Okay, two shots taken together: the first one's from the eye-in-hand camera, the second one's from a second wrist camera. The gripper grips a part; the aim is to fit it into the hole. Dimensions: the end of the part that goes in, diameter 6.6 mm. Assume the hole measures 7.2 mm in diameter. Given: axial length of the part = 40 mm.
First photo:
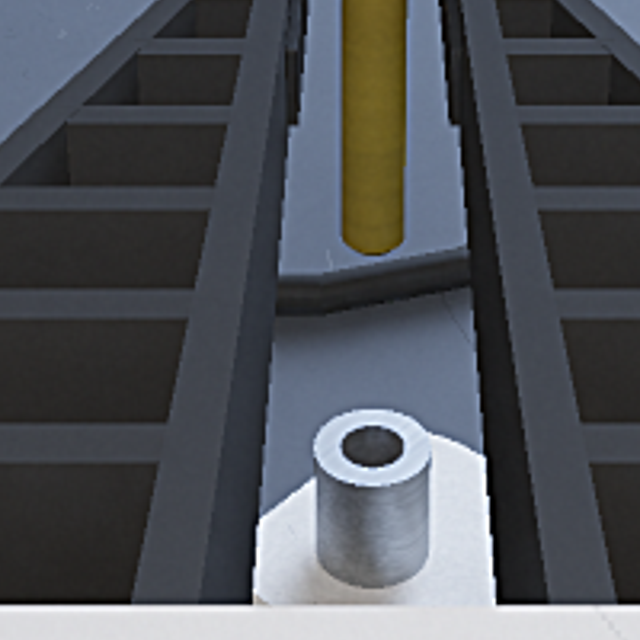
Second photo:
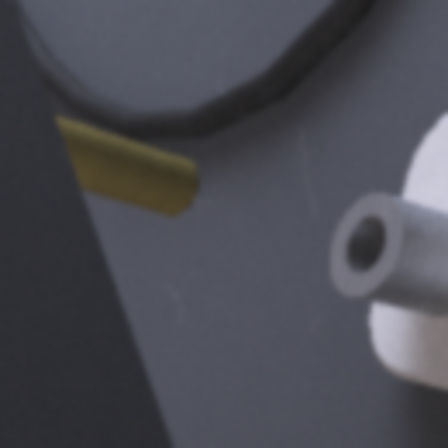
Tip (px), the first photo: (373, 244)
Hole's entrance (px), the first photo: (372, 446)
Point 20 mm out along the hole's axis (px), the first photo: (372, 292)
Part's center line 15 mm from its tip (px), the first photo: (373, 117)
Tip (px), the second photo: (187, 191)
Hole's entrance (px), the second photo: (365, 244)
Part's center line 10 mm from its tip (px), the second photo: (110, 166)
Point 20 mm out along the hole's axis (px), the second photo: (230, 205)
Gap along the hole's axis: 25.8 mm
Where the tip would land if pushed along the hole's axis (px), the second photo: (365, 244)
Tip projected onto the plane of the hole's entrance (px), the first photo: (372, 446)
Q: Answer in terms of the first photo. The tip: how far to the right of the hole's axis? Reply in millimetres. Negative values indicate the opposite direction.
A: 0.0
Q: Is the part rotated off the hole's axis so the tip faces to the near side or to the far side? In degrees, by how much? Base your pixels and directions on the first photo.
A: 0°
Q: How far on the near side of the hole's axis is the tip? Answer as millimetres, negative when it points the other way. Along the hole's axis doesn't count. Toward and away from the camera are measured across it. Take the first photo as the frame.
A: 0.0
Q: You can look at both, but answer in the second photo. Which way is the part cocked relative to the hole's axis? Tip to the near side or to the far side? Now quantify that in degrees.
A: 0°
